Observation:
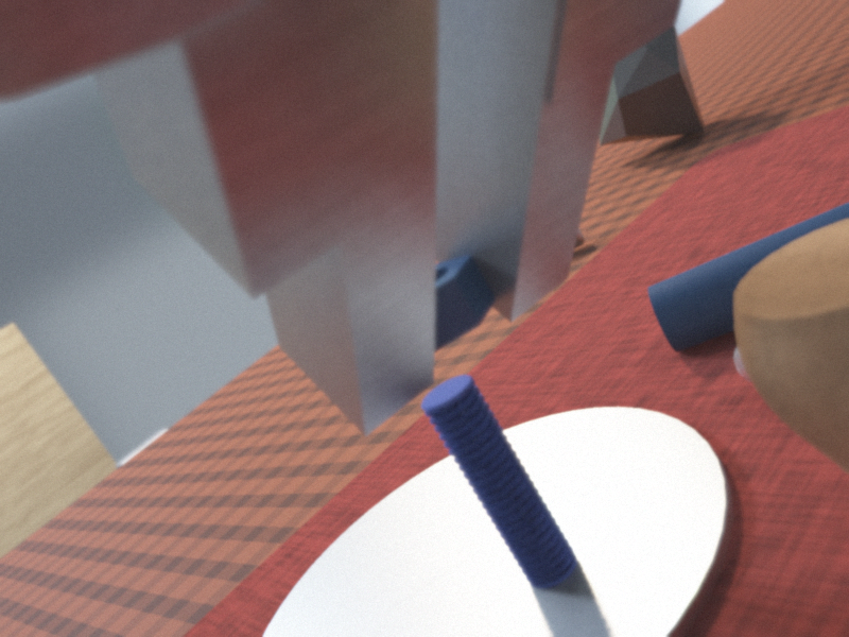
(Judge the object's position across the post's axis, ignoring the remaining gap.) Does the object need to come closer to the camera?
No.

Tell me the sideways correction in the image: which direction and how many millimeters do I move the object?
Left, 5.1 mm

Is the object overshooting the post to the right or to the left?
right
